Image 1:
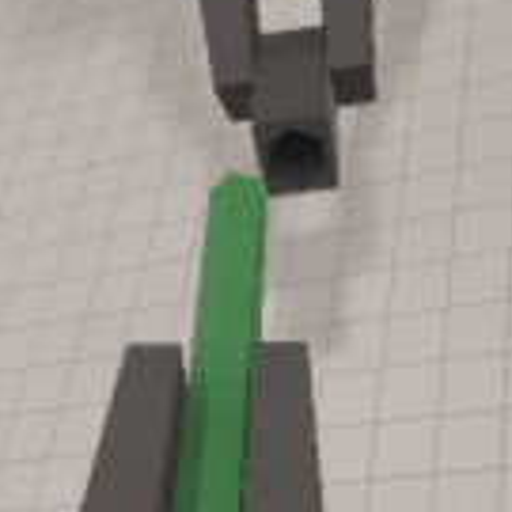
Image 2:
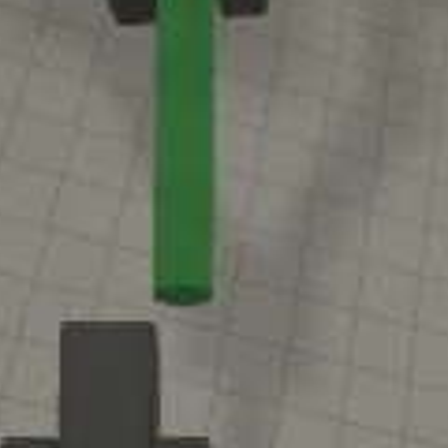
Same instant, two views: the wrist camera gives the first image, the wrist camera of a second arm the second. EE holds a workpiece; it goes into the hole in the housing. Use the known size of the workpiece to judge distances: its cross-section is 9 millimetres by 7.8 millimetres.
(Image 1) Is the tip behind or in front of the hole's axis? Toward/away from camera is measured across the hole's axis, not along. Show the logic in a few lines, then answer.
Image 1: tip at (238, 195), hole at (296, 157)
Image 2: tip at (182, 296), hole at (112, 338)
Let g be the gap along the axis, d the offset away from image 1's camera, and s the offset to the right in image 1
s ≈ -8.4 mm
In image 1 it looks 5.9 mm out along the axis: 0.53 g + 0.85 d + 0.04 s = 5.9
In image 2 it looks 5.7 mm out along the axis: 0.95 g - 0.3 d - 0.1 s = 5.7
Solving: g = 6.2 mm, d = 3.5 mm
Final answer: Behind
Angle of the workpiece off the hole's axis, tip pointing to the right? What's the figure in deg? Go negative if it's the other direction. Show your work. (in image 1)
Tip at (238, 195)
50 mm back along its center line: (219, 429)
If it were straight, that would be at (219, 429)
The difference has a component of 0.0 px to the left
At about 8.29 px/mm, that's 0.0 / 8.29 = 0.0 mm
Its back end leans asin(0.0 / 50) = 0° that way
Final answer: 0
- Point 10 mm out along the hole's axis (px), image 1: (295, 194)
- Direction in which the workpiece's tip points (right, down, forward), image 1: [0.00, -0.68, 0.73]
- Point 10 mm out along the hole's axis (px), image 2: (114, 265)
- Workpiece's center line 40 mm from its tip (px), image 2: (184, 22)
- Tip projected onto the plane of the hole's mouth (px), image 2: (182, 341)
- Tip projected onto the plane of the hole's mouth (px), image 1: (240, 173)
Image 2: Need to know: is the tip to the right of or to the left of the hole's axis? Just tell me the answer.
Right
